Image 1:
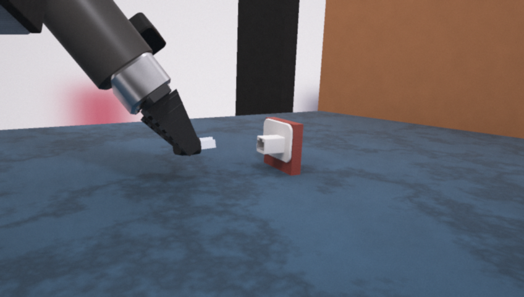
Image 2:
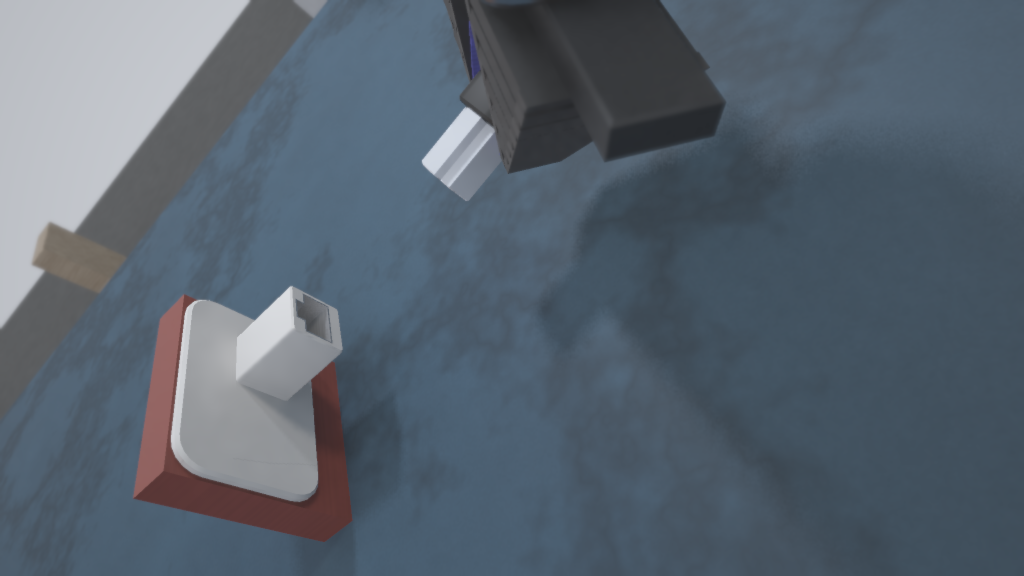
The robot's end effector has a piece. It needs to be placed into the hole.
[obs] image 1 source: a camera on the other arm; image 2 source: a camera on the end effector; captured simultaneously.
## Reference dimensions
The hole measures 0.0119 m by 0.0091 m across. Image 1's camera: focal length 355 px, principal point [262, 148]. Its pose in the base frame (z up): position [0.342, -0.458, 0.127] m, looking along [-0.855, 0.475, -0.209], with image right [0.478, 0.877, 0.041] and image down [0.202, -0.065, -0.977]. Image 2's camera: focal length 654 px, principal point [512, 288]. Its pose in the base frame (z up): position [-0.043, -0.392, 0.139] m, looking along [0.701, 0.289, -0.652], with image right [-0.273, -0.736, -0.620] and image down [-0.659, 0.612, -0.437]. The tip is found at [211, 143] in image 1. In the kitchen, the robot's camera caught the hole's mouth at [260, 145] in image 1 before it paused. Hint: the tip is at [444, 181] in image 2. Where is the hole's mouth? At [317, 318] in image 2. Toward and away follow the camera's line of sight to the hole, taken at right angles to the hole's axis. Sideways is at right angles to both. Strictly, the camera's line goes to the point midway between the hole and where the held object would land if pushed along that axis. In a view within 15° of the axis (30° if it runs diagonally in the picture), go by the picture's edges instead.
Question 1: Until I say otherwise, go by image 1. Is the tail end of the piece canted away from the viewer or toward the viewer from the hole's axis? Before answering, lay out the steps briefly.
If it were straight, the piece would be seen about 70° from end-on
It's seen about 56° from end-on
Its tail end leans 70 - 56 = 14° toward the viewer, so its tip points away from the viewer
=> Toward
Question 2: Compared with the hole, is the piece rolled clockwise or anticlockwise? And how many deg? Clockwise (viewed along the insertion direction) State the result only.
12 deg anticlockwise
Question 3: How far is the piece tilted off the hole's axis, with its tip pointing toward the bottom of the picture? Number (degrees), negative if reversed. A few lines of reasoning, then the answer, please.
Tip at [211, 143]
30 mm back along its center line: [179, 147]
If it were straight, that would be at [175, 145]
The difference has a component of 2.0 px toward the bottom of the picture
At about 1.29 px/mm, that's 2.0 / 1.29 = 1.6 mm
Its tail end leans asin(1.6 / 30) = 3° that way, so its tip points toward the top of the picture
=> -3
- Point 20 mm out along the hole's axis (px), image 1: [240, 146]
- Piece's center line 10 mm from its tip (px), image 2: [474, 144]
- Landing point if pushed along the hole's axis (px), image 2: [303, 313]
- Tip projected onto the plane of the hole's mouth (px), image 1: [260, 140]
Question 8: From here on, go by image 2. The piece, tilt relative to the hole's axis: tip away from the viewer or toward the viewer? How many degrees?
12 deg toward
